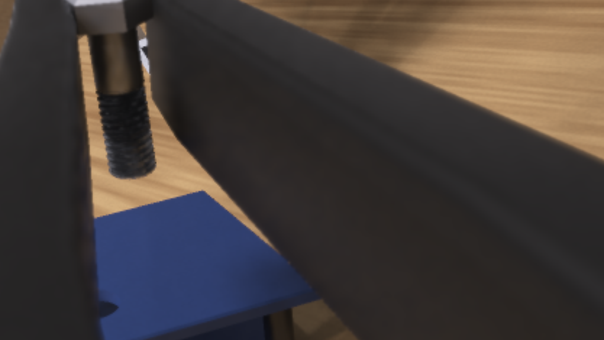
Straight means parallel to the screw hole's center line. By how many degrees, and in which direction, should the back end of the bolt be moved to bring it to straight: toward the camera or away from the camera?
4°, away from the camera
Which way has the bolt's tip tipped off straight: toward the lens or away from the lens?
Away from the lens, by 4°.
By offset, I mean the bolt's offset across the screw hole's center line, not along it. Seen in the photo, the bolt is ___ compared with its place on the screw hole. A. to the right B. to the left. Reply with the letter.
A
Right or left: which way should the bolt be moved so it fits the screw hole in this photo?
left
